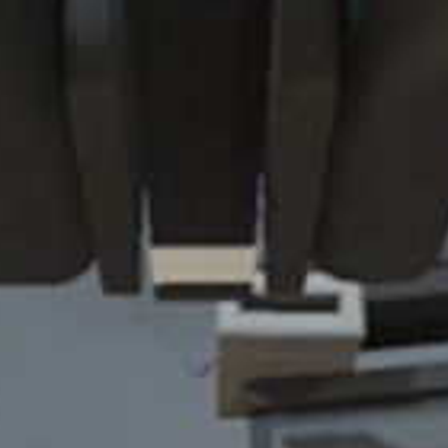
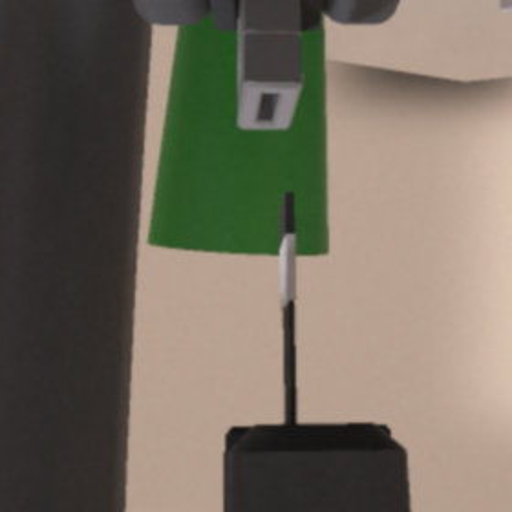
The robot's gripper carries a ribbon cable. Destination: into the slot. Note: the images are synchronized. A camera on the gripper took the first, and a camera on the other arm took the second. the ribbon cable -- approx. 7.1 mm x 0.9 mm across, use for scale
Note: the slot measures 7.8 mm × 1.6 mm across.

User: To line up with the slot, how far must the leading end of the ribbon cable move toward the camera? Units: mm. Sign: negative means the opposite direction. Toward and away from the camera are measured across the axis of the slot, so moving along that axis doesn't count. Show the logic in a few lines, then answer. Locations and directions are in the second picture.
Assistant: The second picture: tip at (286,202), slot at (268,109)
The first picture: tip at (203,296), slot at (290,302)
Let g be the gap along the axis, d the offset away from the second picture's camera, and s the offset to the right in the second picture
s ≈ 1.6 mm
In the second picture it looks 9.1 mm out along the axis: 0.93 g + 0.36 d = 9.1
In the first picture it looks -6.4 mm across the axis (right is positive): -0.97 d + 0.24 s = -6.4
Solving: g = 7.1 mm, d = 7.0 mm
=> 7.0
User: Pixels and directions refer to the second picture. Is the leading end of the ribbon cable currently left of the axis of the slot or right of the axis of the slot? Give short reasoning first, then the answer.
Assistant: Tip at (286,202), slot at (268,109)
Gap along the axis ≈ 7.1 mm
Pushed straight in, it lands at (285,134)
Its miss has a component of 16.8 px right
Scale that way ≈ 10.23 px/mm
Offset = 16.8 / 10.23 = 1.6 mm
=> right
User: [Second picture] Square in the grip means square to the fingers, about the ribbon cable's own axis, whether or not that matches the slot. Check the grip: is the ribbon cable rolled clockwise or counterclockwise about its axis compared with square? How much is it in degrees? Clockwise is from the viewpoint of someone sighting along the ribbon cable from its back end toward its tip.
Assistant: 0°
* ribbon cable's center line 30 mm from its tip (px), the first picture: (201,99)
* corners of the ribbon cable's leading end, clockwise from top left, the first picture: (155,291), (252,290), (252,301), (155,302)
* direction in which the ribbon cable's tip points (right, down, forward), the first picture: [-0.01, 0.31, 0.95]
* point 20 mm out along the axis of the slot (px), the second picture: (270,328)
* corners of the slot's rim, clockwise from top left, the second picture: (262,94), (280,94), (272,124), (256,123)
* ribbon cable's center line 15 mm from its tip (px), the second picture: (289,361)
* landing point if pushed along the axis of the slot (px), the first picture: (203,329)
